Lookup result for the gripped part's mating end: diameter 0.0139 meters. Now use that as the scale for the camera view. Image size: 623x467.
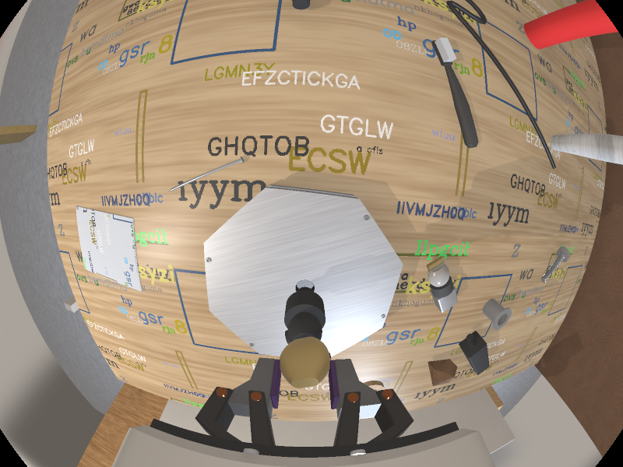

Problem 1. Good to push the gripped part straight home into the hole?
Yes. It's lined up and straight, so slide it straight in.
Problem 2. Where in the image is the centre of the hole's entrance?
(305, 288)
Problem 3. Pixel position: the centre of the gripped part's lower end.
(304, 294)
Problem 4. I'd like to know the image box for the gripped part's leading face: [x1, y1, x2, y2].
[296, 286, 313, 301]
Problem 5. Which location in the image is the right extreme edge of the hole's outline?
(314, 288)
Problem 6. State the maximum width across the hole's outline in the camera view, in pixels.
18 px
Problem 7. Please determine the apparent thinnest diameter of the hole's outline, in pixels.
15 px
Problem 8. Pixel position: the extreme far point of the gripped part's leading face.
(304, 301)
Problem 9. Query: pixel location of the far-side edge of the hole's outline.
(304, 295)
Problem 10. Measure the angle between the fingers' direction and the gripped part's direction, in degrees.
2°
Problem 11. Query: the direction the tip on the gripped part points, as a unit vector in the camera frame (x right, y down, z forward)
[-0.02, -0.30, 0.95]
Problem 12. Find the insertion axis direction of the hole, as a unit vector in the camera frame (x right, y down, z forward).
[-0.02, -0.30, 0.95]
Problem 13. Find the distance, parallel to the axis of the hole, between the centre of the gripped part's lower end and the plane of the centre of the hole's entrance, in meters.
0.0087 m
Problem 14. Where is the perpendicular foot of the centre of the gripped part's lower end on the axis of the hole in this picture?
(304, 294)
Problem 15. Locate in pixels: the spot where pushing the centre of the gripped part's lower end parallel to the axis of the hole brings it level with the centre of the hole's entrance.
(305, 288)
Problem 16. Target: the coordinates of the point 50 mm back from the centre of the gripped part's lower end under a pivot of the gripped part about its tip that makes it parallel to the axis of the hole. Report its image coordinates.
(304, 341)
